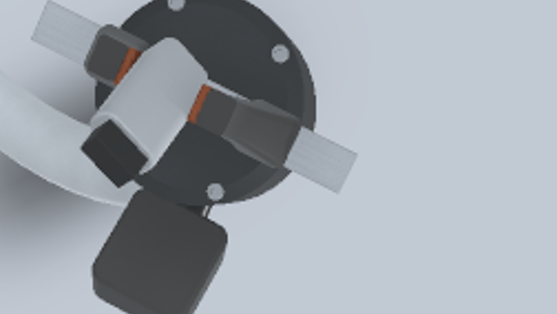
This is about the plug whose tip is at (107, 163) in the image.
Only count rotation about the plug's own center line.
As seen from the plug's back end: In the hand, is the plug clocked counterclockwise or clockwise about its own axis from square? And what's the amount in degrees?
30 degrees counterclockwise
